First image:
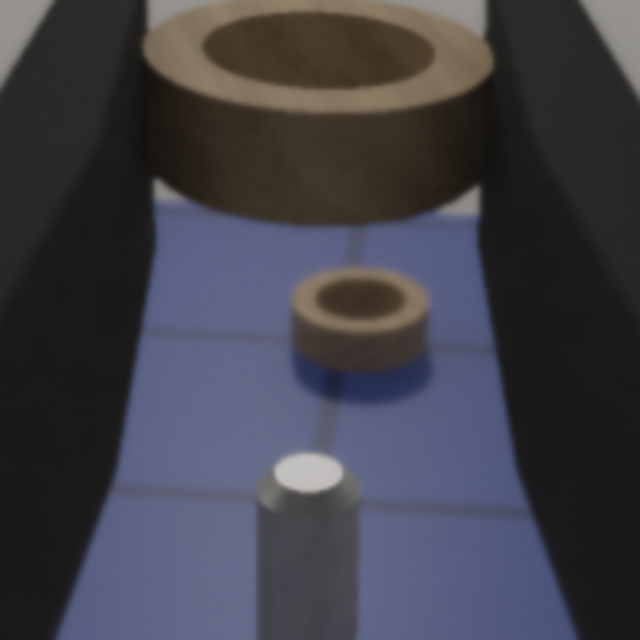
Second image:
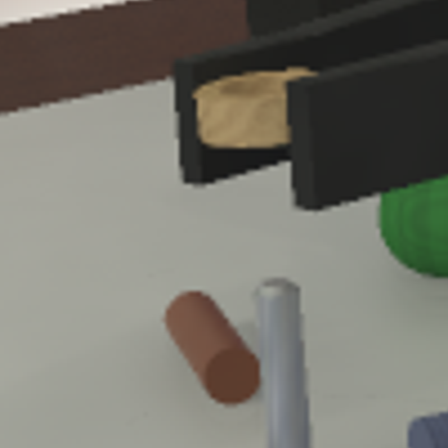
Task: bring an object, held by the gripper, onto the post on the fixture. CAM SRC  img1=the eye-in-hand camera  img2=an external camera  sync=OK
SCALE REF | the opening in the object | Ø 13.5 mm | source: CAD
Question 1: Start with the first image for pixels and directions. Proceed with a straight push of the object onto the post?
Yes. It's lined up and straight, so push it straight on.
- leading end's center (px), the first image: [314, 158]
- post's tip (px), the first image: [308, 472]
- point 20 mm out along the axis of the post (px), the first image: [311, 184]
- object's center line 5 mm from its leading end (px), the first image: [317, 78]
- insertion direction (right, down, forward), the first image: [-0.01, 0.93, 0.36]
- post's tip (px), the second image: [275, 282]
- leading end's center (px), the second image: [270, 131]
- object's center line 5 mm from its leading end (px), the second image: [266, 98]
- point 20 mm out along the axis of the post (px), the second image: [264, 150]
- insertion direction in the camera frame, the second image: [0.05, 0.96, 0.26]
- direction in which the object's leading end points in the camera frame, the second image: [0.08, 0.96, 0.25]
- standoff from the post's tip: 22.4 mm
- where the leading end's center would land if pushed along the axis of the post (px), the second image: [282, 279]
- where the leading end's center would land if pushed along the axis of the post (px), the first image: [310, 485]

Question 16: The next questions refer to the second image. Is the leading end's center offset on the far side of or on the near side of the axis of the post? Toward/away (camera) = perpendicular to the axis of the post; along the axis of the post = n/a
far side

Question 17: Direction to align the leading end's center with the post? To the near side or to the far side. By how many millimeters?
1.1 mm to the near side

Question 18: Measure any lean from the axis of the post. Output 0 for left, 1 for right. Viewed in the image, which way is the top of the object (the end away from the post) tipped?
0

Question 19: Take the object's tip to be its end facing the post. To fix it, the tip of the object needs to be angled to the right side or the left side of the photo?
It needs to be angled to the left side.
